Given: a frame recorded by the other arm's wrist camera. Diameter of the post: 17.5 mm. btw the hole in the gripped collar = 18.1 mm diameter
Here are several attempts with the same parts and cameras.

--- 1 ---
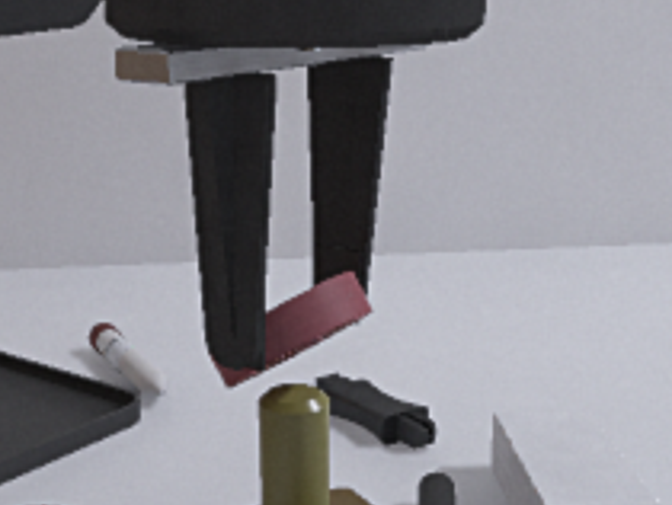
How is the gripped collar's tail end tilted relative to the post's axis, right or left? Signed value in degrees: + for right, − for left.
-27
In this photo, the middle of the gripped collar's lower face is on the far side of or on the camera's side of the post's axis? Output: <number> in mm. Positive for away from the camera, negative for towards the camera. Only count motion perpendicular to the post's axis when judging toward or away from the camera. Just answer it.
-1
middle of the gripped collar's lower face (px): x=300, y=350
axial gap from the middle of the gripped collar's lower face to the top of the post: 11 mm

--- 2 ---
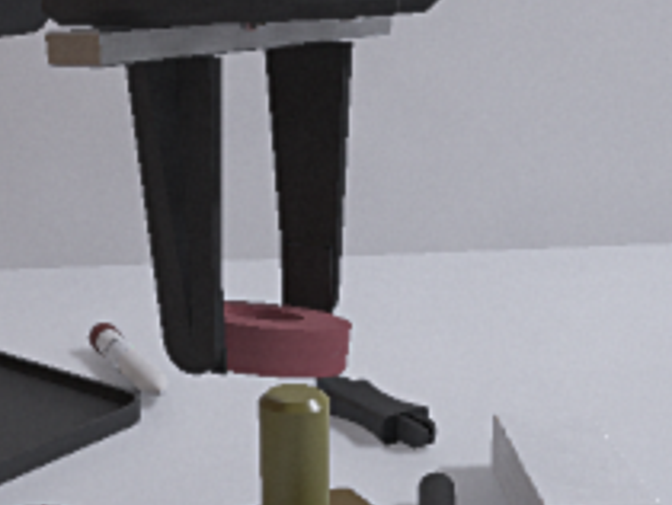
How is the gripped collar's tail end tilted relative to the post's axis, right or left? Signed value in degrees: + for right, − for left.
7
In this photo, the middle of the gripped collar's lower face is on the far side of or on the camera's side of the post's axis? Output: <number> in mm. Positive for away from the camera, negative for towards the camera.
-14
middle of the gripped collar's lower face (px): x=259, y=359
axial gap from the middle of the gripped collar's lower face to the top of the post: 14 mm

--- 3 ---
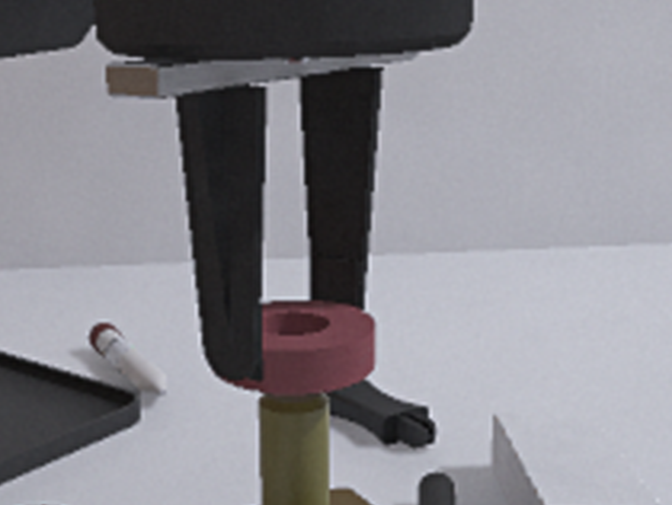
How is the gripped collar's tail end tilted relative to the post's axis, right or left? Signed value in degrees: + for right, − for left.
0
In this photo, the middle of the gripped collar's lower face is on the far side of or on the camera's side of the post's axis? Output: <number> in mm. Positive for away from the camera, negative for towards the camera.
0
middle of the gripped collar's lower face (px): x=293, y=365
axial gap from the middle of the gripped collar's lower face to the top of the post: 7 mm

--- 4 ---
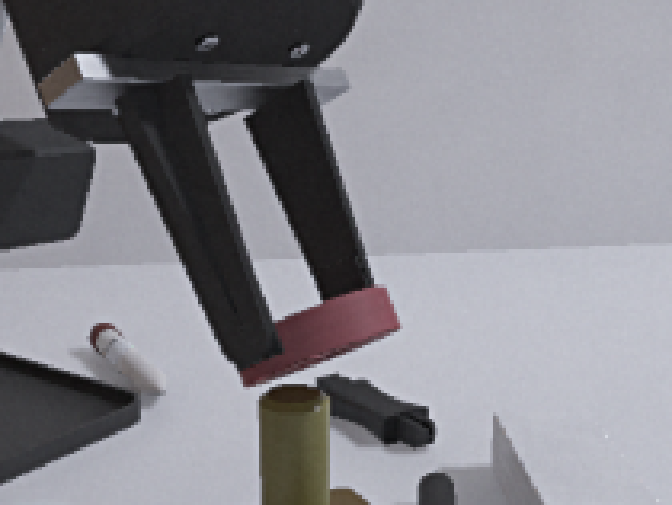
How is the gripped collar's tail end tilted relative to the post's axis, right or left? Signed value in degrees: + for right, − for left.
-20
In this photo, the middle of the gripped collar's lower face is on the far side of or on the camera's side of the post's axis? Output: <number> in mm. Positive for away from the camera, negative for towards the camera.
-5
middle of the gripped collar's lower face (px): x=322, y=358
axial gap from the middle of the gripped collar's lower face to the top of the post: 11 mm

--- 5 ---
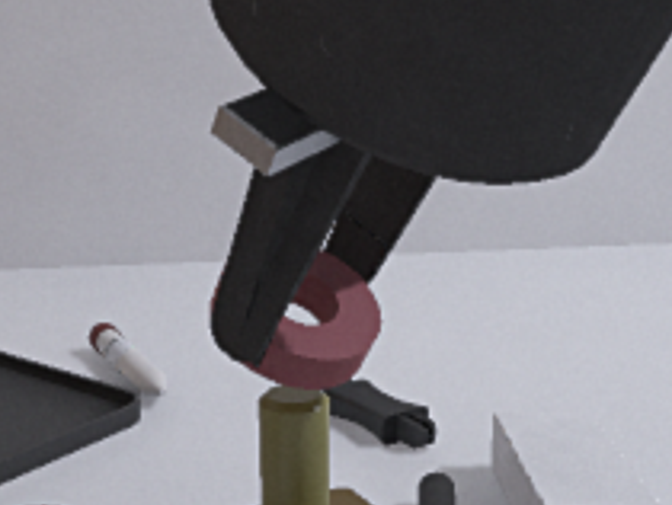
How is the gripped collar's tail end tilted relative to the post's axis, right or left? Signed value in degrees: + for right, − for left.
19
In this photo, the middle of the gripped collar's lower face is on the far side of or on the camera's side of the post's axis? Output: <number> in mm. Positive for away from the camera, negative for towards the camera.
2
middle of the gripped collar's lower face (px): x=288, y=328
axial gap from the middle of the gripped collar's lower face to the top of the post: 16 mm

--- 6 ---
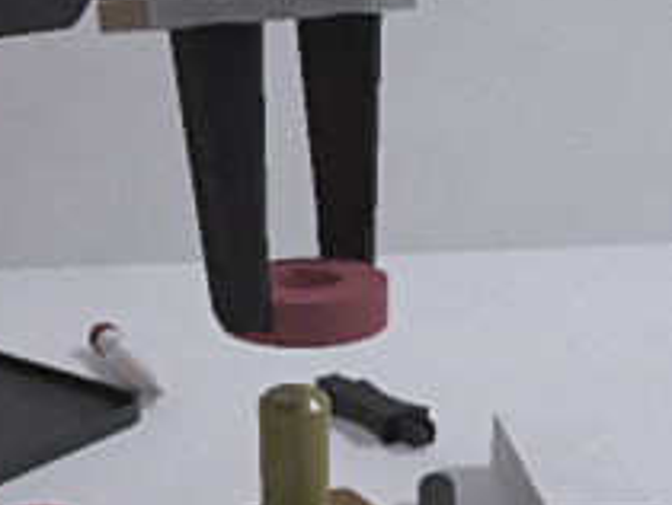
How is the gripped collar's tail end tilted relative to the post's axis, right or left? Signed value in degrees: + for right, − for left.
0
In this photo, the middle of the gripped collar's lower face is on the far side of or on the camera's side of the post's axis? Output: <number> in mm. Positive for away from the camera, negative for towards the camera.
-2
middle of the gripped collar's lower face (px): x=303, y=322
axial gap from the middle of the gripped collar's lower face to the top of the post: 19 mm
